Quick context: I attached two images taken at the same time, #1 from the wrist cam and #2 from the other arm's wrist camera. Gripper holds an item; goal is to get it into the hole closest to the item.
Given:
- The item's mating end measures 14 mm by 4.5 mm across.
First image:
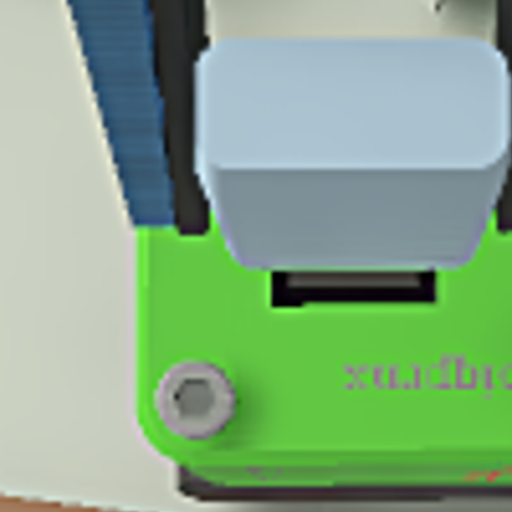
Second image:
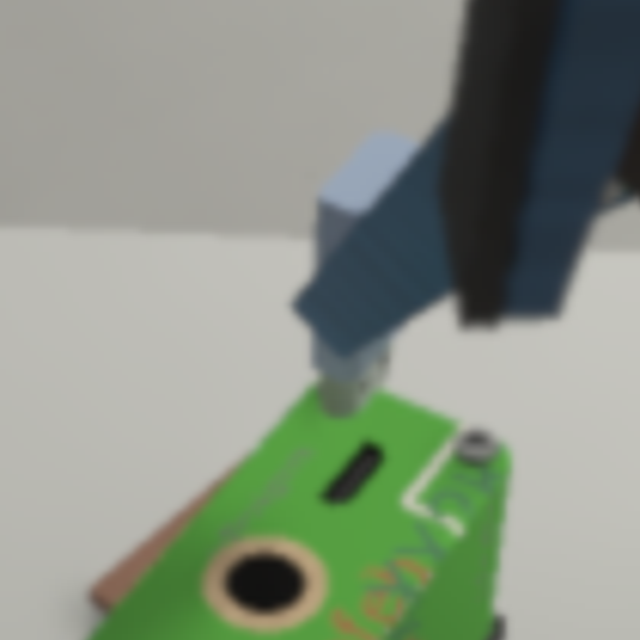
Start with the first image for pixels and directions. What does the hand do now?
It's lined up and straight, so push it straight in.
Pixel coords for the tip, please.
(353, 241)
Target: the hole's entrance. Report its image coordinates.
(354, 277)
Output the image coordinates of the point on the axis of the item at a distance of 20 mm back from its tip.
(353, 181)
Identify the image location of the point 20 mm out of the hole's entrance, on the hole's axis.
(353, 231)
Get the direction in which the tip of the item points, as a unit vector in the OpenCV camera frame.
[-0.03, 0.09, 1.00]
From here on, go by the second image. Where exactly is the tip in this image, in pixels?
(359, 390)
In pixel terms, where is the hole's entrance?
(355, 474)
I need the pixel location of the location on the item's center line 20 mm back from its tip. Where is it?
(364, 280)
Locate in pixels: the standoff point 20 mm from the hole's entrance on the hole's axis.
(360, 373)
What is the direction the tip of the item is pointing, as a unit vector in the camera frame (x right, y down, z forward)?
[0.03, 0.67, 0.74]
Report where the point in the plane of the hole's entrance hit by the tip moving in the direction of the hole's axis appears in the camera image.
(354, 474)
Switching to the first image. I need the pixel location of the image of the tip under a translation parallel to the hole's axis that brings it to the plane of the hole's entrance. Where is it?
(353, 279)
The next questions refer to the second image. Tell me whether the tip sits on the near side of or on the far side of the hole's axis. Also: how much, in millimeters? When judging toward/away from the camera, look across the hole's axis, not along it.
Far side, 0.1 mm
